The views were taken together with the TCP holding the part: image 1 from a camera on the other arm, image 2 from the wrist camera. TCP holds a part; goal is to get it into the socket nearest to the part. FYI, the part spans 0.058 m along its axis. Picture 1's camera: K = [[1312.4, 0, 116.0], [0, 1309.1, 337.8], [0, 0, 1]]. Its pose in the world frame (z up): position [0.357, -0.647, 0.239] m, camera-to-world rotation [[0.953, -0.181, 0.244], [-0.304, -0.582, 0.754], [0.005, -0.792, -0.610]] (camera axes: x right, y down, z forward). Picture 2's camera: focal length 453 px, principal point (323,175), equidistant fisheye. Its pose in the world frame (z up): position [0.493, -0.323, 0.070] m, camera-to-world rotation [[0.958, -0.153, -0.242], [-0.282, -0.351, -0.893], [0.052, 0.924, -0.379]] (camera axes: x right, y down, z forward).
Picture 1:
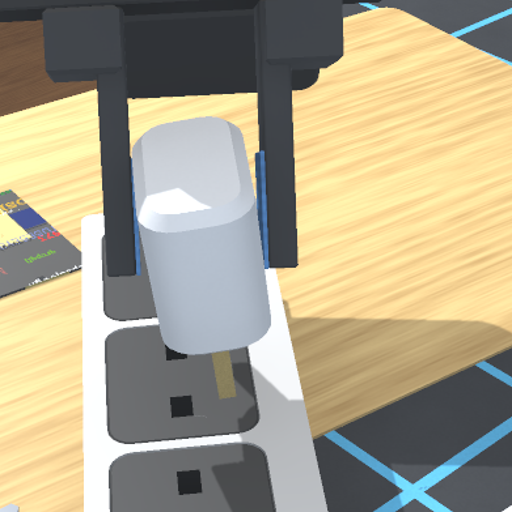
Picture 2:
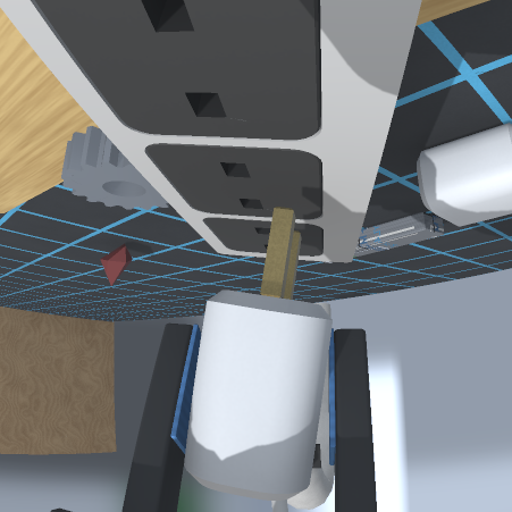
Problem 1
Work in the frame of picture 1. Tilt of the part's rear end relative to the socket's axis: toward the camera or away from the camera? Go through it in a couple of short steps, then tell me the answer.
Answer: Tip at (222,359)
50 mm back along its center line: (194,192)
If it were straight, that would be at (209,183)
The difference has a component of 6.8 px toward the camera
At about 2.38 px/mm, that's 6.8 / 2.38 = 2.9 mm
Its rear end leans asin(2.9 / 50) = 3° that way, so its tip points away from the camera
=> toward
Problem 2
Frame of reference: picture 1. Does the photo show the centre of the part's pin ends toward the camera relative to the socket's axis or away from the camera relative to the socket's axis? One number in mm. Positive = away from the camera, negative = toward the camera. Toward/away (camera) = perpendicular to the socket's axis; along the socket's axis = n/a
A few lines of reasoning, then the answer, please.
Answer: Picture 1: tip at (222,359), socket at (178,377)
Picture 2: tip at (289,222), socket at (244,188)
Let g be the gap along the axis, d the offset away from picture 1's camera, and s the offset to the right in picture 1
s ≈ 11.1 mm
In picture 1 it looks 3.4 mm out along the axis: 0.77 g + 0.64 d - 0.01 s = 3.4
In picture 2 it looks 6.4 mm out along the axis: 0.94 g - 0.33 d - 0.06 s = 6.4
Solving: g = 6.6 mm, d = -2.5 mm
=> -2.5
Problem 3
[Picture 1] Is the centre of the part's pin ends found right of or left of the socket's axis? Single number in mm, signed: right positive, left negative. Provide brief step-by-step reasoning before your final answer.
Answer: Tip at (222,359), socket at (178,377)
Gap along the axis ≈ 6.6 mm
Pushed straight in, it lands at (224,380)
Its miss has a component of 44.9 px right
Scale that way ≈ 4.05 px/mm
Offset = 44.9 / 4.05 = 11.1 mm
=> 11.1
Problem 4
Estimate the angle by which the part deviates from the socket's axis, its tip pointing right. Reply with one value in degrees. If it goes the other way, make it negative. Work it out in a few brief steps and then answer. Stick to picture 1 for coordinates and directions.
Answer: Tip at (222,359)
50 mm back along its center line: (194,192)
If it were straight, that would be at (209,183)
The difference has a component of 16.1 px left
At about 4.57 px/mm, that's 16.1 / 4.57 = 3.5 mm
Its rear end leans asin(3.5 / 50) = 4° that way, so its tip points right
=> 4
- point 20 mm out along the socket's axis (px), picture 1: (172,313)
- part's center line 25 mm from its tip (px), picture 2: (273,330)
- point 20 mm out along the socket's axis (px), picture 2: (234,273)
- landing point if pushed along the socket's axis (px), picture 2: (292,195)
